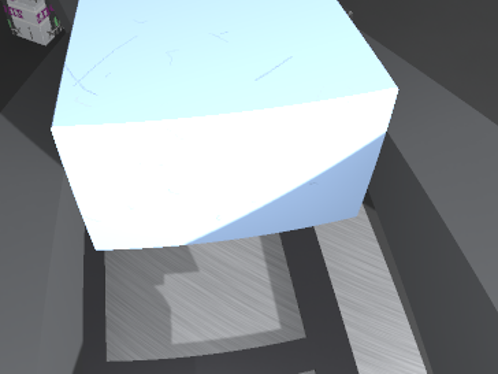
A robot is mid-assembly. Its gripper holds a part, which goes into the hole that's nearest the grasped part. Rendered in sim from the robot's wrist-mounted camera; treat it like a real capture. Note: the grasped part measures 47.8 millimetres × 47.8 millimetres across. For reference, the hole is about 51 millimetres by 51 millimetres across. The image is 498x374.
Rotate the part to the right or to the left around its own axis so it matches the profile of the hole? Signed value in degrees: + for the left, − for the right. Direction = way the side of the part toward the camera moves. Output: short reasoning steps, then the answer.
Across its lower end, its midline runs from (101, 154) to (320, 130)
Matched to the hole, that would run from (101, 155) to (319, 129)
So it's rolled about 1° to the left
Final answer: -1
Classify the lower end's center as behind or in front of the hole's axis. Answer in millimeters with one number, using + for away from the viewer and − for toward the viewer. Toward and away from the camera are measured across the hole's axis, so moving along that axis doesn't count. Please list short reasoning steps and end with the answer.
Lower end at (212, 145), hole at (195, 270)
Gap along the axis ≈ 46.4 mm
Pushed straight in, it lands at (215, 239)
Its miss has a component of 29.8 px away from the viewer
Scale that way ≈ 3.05 px/mm
Offset = 29.8 / 3.05 = 9.8 mm
Final answer: 9.8
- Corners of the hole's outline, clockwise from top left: (104, 203), (267, 185), (307, 336), (105, 361)
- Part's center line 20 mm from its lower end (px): (211, 74)
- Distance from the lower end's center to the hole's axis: 11.5 mm
